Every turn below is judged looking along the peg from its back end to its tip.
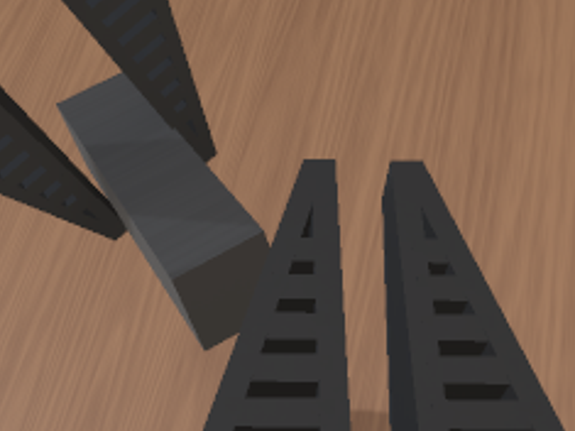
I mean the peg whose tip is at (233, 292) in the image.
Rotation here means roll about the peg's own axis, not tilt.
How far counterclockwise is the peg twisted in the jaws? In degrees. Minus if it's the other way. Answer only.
+16
